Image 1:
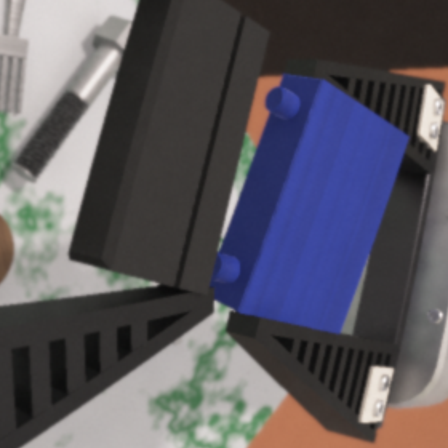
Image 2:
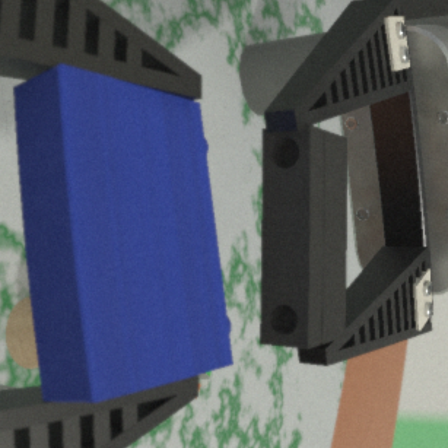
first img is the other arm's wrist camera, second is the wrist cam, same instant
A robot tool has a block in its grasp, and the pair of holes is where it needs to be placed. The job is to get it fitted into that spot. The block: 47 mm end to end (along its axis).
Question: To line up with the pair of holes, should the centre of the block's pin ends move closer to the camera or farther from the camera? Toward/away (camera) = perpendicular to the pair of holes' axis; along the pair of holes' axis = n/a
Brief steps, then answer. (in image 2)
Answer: Image 2: leading end at (209, 236), pair of holes at (285, 236)
Image 1: leading end at (243, 181), pair of holes at (215, 157)
Let g be the gap along the axis, d the offset away from image 2's camera, and s the offset downward in image 2
s ≈ 0.1 mm
In image 2 it looks 16.5 mm out along the axis: 0.47 g + 0.88 d = 16.5
In image 1 it looks 7.7 mm out along the axis: 0.74 g - 0.65 d - 0.17 s = 7.7
Solving: g = 18.3 mm, d = 9.0 mm
Answer: closer
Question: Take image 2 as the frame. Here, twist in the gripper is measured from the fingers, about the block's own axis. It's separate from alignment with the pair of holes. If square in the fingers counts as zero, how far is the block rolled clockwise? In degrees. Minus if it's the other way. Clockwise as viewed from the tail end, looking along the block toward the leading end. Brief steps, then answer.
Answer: Across its leading end, its midline runs from (196, 135) to (222, 339)
Square in the fingers, that would run from (210, 133) to (208, 339)
So it's rolled about 9° counterclockwise
Answer: -9
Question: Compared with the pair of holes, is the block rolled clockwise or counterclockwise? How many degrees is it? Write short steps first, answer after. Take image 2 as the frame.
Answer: Across its leading end, its midline runs from (196, 135) to (222, 339)
Matched to the pair of holes, that would run from (210, 133) to (208, 339)
So it's rolled about 9° counterclockwise
Answer: counterclockwise, 9°
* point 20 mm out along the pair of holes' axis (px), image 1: (279, 185)
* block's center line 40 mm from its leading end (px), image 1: (343, 223)
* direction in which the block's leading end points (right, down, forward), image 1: [-0.66, -0.32, -0.68]
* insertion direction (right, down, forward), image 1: [-0.66, -0.32, -0.68]
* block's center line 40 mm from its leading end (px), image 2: (77, 234)
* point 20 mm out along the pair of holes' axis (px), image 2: (240, 236)
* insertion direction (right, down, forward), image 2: [0.56, 0.01, 0.83]
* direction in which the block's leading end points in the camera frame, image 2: [0.56, 0.01, 0.83]
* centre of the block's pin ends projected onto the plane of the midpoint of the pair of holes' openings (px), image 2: (252, 236)
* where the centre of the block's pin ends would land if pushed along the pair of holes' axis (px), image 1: (184, 156)
